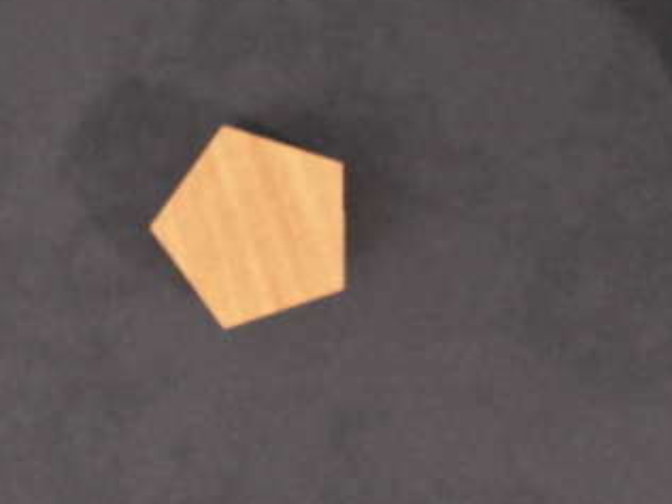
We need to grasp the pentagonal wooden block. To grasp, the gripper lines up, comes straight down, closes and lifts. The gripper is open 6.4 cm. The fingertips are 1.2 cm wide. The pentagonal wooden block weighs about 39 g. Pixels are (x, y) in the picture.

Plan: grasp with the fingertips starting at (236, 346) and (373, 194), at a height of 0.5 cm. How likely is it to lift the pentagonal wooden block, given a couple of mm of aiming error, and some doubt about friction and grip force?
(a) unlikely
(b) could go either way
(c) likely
b
